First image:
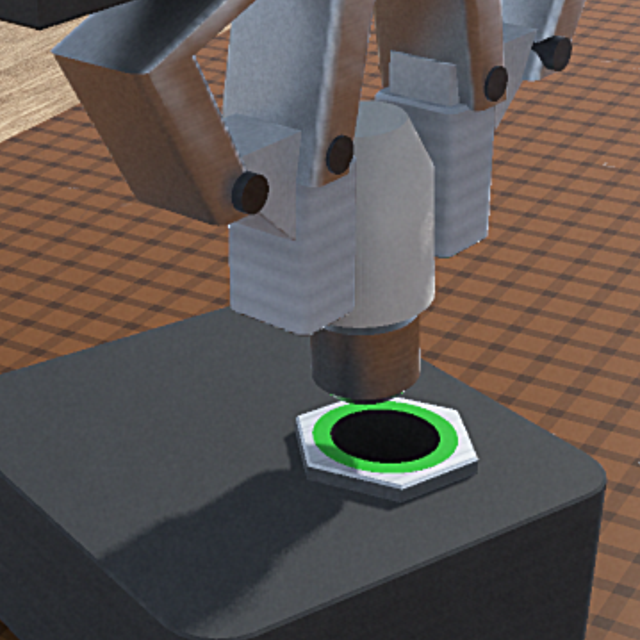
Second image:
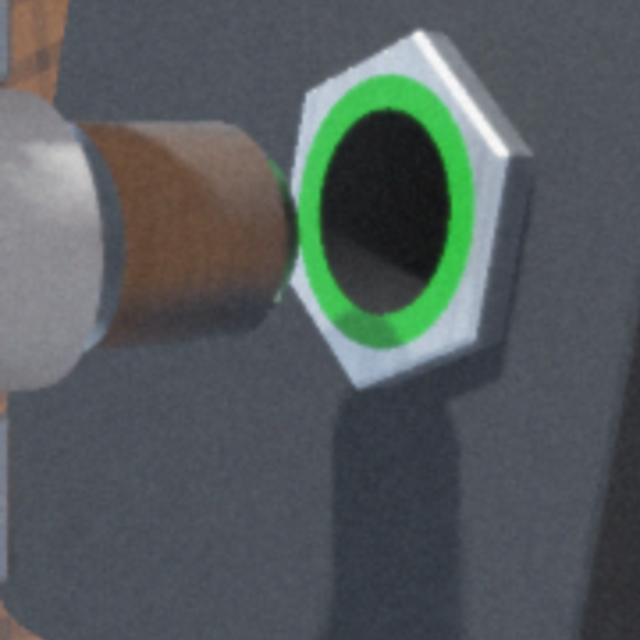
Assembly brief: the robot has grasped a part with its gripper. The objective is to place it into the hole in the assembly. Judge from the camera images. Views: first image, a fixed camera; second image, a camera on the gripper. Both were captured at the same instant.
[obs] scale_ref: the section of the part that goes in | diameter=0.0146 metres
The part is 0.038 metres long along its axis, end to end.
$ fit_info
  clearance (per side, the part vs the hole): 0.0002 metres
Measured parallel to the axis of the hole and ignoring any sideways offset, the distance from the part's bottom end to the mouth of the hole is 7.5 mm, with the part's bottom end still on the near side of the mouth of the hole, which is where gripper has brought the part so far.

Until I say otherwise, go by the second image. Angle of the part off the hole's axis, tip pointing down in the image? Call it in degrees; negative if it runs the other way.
-5
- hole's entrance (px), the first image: (385, 435)
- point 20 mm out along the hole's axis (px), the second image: (76, 197)
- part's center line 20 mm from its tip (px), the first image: (362, 252)

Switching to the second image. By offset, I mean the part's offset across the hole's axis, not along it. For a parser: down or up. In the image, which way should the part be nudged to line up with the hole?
up

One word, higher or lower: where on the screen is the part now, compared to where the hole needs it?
lower
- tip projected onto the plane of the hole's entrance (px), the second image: (360, 232)

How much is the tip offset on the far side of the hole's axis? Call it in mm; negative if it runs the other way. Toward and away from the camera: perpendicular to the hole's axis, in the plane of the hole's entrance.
2.5

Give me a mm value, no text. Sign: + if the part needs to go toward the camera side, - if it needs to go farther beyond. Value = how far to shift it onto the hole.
2.5
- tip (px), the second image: (256, 229)

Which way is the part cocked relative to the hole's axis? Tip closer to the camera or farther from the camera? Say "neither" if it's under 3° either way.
neither
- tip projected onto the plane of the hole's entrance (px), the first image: (363, 433)
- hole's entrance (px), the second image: (383, 211)
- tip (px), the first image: (366, 385)
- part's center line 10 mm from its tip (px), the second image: (95, 236)
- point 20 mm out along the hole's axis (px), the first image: (393, 304)

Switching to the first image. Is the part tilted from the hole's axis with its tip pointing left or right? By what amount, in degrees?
4° right

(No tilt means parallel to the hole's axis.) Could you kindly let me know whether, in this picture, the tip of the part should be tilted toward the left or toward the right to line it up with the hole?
The tip should be tilted toward the left.
